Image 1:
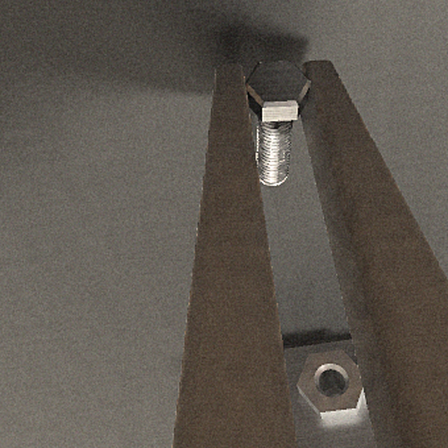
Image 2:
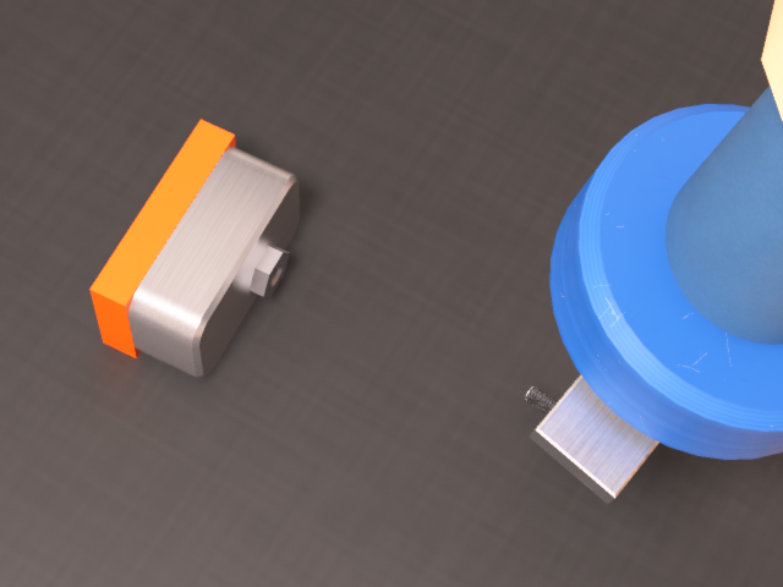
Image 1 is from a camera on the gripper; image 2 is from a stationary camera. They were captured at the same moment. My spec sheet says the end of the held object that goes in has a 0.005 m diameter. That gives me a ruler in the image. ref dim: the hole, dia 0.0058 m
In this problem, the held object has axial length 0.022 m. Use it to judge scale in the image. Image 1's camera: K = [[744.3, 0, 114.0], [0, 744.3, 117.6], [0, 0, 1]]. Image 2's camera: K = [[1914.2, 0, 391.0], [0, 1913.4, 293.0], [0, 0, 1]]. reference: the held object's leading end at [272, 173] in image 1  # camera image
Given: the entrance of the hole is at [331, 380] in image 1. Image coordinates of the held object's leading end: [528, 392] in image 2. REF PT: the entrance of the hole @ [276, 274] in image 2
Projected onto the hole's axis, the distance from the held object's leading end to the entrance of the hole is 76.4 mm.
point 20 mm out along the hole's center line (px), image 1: [323, 345]
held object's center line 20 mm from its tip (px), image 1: [277, 89]
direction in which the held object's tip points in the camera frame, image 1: [0.13, 0.61, 0.78]
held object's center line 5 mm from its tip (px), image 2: [544, 402]
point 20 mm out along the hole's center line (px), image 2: [341, 304]
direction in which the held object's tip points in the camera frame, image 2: [-0.81, -0.52, 0.28]
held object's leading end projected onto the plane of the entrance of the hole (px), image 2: [281, 276]
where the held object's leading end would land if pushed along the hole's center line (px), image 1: [317, 360]
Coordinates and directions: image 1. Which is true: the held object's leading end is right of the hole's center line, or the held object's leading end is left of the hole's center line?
left
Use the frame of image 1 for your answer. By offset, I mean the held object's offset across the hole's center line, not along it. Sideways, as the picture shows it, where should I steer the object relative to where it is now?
Further right
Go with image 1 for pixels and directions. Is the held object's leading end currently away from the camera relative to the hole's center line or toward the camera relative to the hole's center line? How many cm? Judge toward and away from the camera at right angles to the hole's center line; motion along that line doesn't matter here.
away, 0.49 cm
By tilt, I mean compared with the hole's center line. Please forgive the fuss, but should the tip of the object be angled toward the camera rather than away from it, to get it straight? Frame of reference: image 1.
Yes
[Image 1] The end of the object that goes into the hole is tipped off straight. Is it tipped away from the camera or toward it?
away
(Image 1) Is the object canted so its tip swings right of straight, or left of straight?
Left
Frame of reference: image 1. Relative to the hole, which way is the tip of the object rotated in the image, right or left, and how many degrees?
Left, 9.2 degrees
